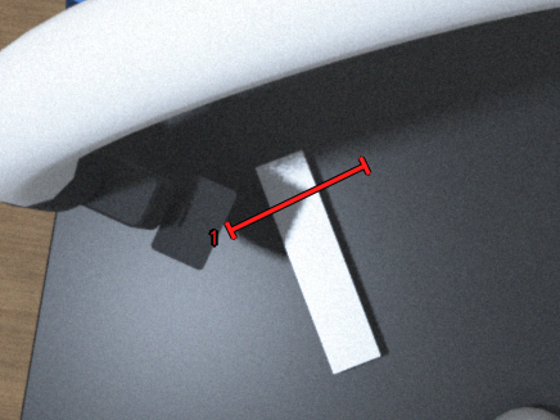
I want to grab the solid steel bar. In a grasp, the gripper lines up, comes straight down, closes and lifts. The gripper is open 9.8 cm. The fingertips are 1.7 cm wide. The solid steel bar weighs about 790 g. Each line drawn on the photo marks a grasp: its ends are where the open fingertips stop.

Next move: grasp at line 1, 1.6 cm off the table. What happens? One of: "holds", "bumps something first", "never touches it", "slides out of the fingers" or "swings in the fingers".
swings in the fingers
